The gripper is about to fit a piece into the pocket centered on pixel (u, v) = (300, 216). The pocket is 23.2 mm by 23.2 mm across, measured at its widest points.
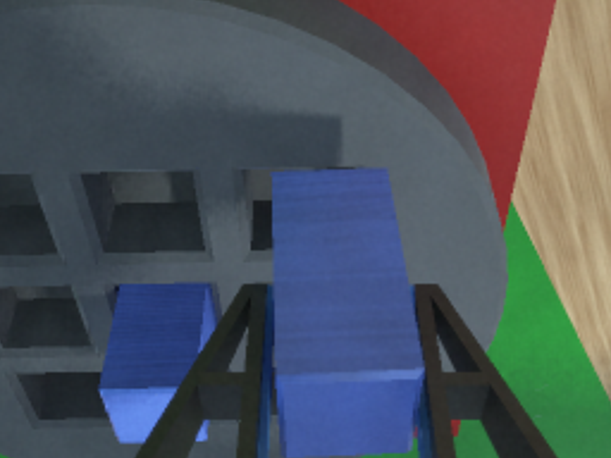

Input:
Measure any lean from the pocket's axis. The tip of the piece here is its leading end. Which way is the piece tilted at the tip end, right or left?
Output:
Left
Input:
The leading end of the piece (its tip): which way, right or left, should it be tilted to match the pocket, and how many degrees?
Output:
Right, 1.9°
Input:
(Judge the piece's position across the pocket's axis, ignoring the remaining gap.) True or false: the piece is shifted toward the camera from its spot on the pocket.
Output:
True
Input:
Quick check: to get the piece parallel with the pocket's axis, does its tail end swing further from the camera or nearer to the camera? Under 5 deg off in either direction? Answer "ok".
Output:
ok
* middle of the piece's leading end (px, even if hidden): x=328, y=211
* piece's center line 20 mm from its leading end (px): x=335, y=285
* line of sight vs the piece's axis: 40.1 deg
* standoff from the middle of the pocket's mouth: 15 mm
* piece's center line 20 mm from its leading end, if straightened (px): x=331, y=287
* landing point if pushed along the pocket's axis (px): x=326, y=162
